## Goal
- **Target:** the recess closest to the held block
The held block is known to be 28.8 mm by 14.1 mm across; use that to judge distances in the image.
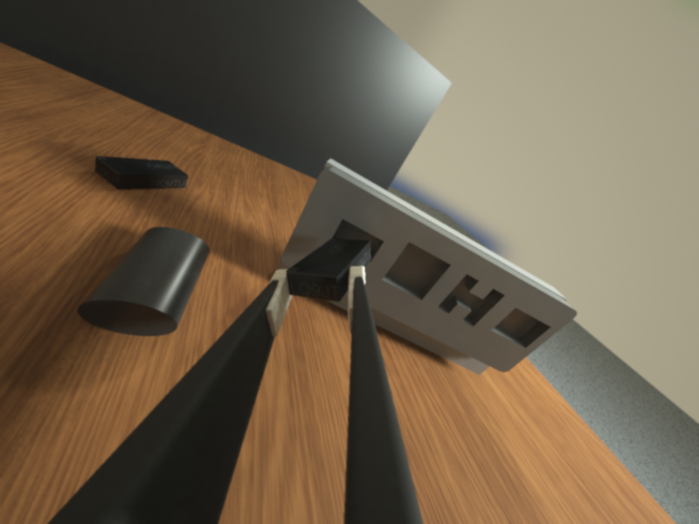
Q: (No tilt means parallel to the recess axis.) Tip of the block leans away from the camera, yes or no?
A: Yes
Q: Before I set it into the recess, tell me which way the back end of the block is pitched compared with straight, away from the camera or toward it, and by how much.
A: Toward the camera by 2.7°
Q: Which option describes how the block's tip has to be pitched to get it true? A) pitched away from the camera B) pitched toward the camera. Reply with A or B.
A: B
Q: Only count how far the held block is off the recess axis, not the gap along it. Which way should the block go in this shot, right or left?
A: It should go right.
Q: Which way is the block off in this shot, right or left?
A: It's off to the left.
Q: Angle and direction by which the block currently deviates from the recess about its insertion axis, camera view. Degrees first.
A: 31.8° counterclockwise
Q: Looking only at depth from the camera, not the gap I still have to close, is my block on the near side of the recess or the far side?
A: It's on the far side.
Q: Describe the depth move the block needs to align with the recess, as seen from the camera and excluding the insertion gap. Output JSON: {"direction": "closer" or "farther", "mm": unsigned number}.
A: {"direction": "closer", "mm": 4.1}
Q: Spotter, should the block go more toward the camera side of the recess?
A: Yes
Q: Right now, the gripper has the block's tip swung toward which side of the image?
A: Right
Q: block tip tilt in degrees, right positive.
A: 14.9
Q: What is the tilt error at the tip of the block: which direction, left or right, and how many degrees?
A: Right, 14.9°
